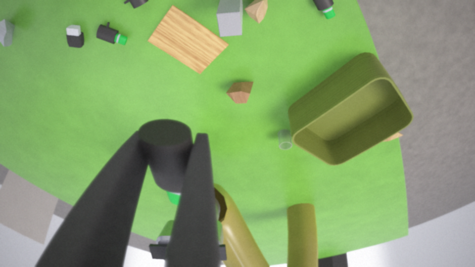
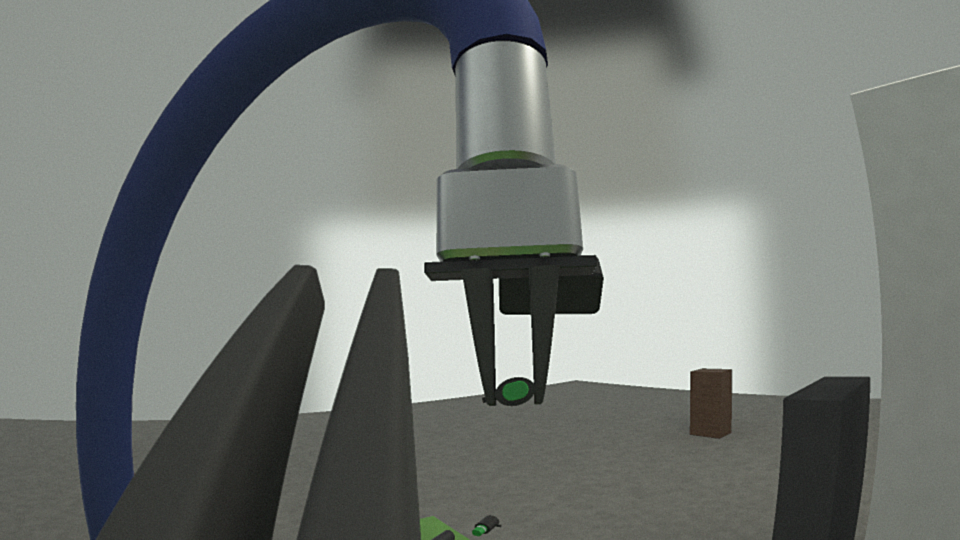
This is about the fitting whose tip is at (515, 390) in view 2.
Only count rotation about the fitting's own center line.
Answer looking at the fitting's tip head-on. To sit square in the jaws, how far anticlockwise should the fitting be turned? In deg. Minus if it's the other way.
-13
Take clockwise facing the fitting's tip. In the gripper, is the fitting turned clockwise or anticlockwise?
Anticlockwise
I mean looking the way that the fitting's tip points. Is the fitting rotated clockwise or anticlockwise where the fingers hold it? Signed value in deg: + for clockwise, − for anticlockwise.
13
